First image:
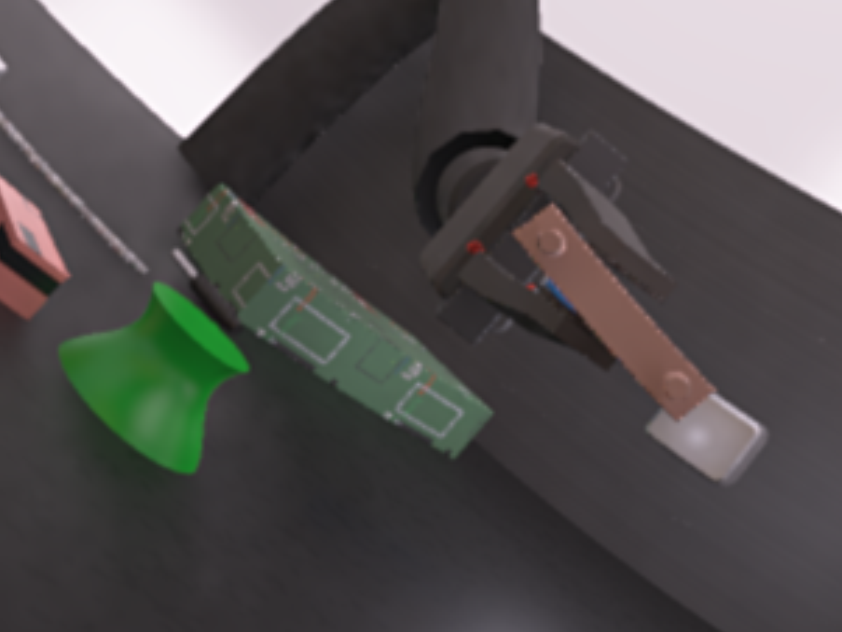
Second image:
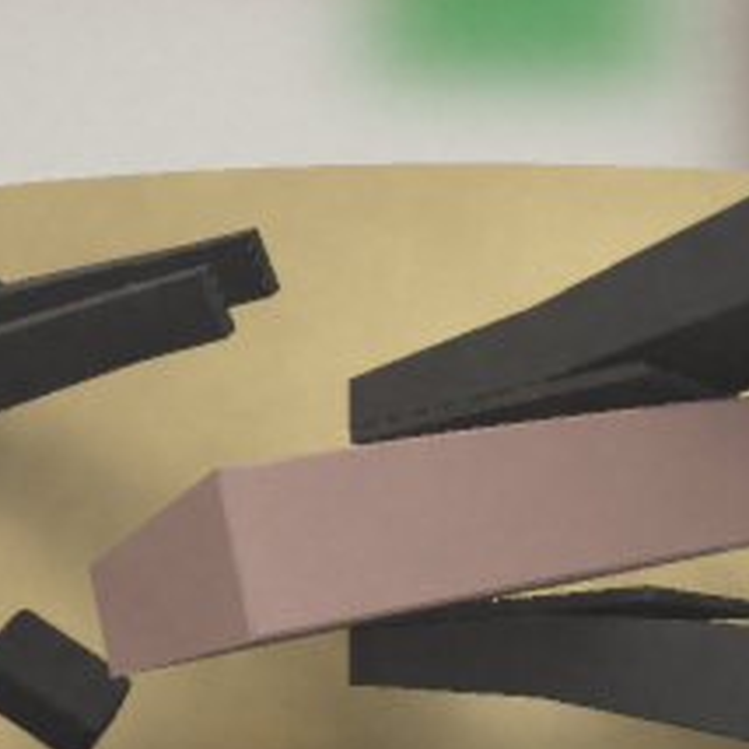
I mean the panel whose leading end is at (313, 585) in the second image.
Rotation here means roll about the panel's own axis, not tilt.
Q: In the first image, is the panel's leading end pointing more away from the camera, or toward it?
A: Toward
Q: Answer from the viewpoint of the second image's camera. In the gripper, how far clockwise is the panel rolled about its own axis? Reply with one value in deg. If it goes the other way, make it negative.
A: -13
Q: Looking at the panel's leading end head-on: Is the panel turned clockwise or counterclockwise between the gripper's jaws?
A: Clockwise
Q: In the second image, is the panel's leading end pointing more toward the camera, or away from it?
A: Away
